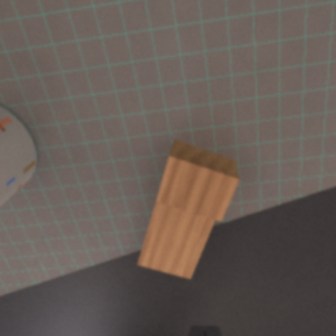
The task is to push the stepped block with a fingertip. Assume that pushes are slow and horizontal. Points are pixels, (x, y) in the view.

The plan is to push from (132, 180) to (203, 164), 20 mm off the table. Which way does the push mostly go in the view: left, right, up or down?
right

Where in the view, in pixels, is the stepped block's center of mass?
(187, 205)

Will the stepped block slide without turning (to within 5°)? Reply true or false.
false
